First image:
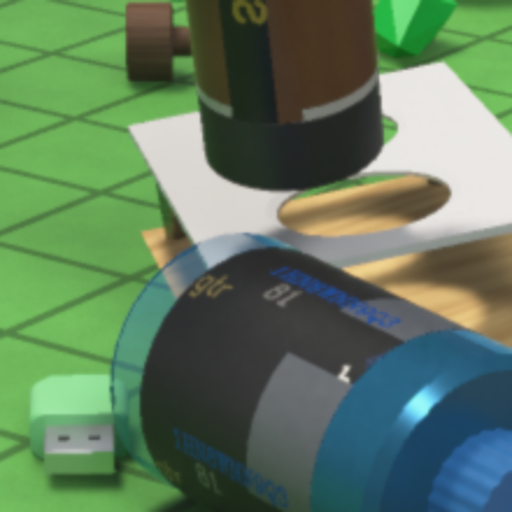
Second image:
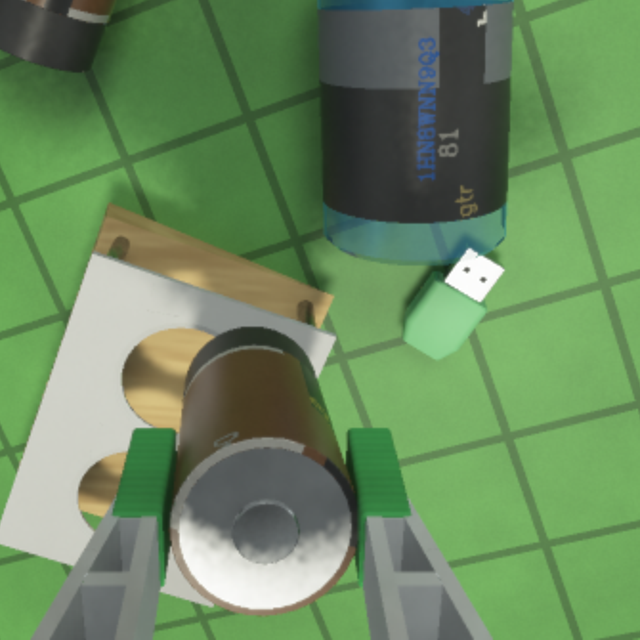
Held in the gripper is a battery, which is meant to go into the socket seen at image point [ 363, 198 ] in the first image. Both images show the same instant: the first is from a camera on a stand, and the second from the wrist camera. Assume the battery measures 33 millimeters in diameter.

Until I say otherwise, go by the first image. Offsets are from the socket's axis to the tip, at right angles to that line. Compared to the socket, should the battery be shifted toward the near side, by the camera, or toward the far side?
Toward the far side, 18 mm.
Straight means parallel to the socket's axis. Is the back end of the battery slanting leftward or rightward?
It slants rightward.
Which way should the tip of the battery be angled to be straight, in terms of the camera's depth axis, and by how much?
Toward the camera, 10°
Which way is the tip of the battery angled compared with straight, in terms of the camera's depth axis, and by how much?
Away from the camera, 10°
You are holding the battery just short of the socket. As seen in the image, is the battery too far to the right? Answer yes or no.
No
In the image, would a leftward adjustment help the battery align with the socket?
No
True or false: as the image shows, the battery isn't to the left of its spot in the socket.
False
